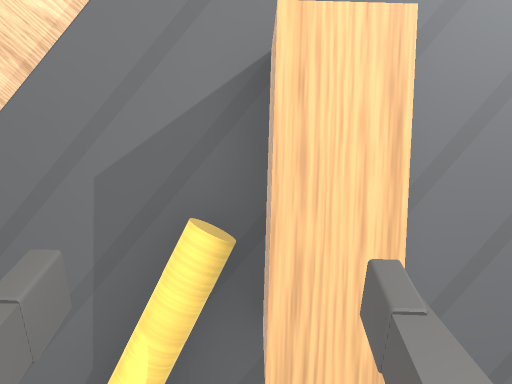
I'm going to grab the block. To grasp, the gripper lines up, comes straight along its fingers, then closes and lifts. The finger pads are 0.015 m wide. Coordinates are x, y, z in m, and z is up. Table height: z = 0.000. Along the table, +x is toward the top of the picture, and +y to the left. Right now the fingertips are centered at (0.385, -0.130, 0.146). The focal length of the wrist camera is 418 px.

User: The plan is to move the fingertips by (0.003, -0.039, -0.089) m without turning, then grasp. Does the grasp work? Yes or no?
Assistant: Yes

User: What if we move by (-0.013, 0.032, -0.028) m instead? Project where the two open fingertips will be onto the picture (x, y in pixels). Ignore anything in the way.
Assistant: (9, 296) and (242, 303)

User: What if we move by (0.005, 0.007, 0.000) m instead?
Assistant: (39, 261) and (335, 270)

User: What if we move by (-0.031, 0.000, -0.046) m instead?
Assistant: (125, 328) and (330, 334)
